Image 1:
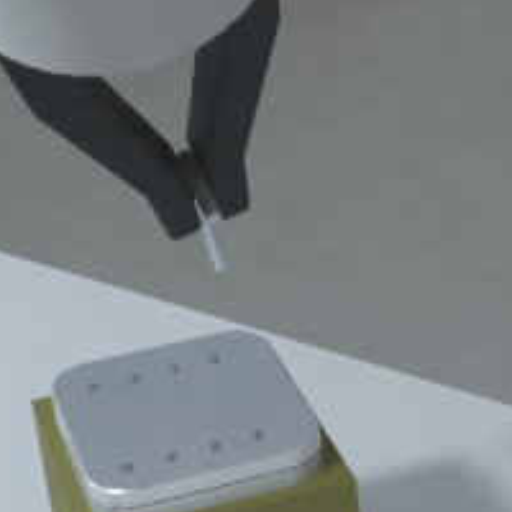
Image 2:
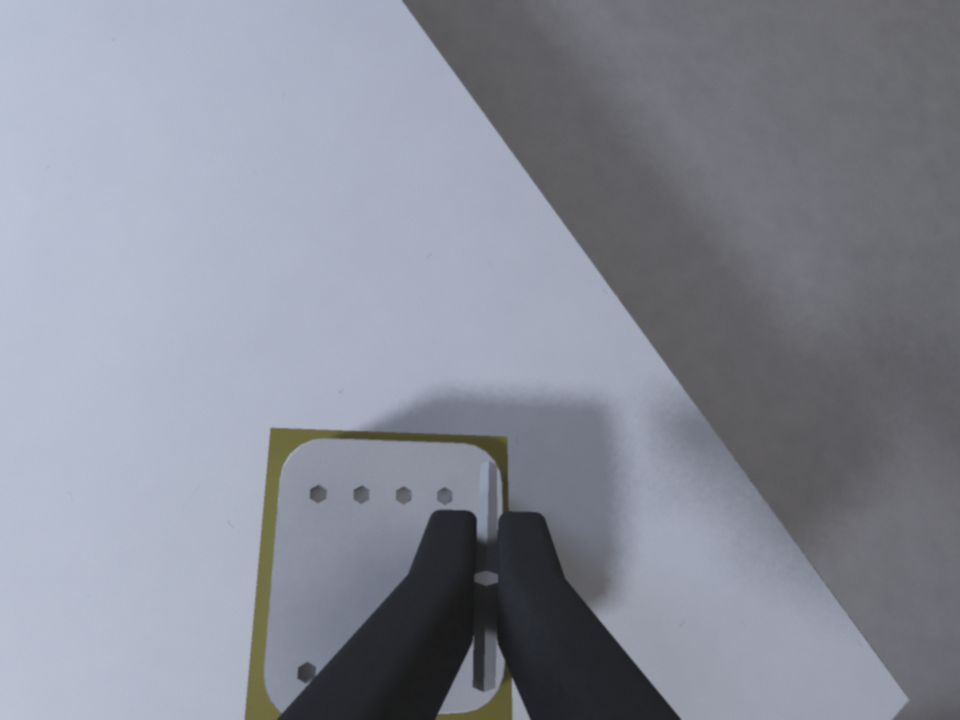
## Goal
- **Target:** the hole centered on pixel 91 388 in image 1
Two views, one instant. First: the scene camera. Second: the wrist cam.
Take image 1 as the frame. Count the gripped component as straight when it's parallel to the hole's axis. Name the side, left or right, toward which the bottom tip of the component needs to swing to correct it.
left
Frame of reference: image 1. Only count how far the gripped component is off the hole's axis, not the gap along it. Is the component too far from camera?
Yes
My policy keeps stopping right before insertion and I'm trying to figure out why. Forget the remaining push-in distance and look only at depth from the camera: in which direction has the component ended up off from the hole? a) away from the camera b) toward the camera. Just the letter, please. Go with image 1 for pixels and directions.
a
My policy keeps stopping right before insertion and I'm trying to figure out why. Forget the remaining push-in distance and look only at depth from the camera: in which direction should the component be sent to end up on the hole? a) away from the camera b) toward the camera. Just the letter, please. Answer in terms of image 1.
b
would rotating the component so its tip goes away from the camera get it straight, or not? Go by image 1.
no
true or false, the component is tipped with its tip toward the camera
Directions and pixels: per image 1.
false
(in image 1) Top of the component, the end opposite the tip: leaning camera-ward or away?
Camera-ward
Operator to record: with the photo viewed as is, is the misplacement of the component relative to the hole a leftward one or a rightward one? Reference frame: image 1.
Rightward
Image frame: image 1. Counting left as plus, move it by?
42.2 mm
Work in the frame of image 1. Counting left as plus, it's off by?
-42.2 mm
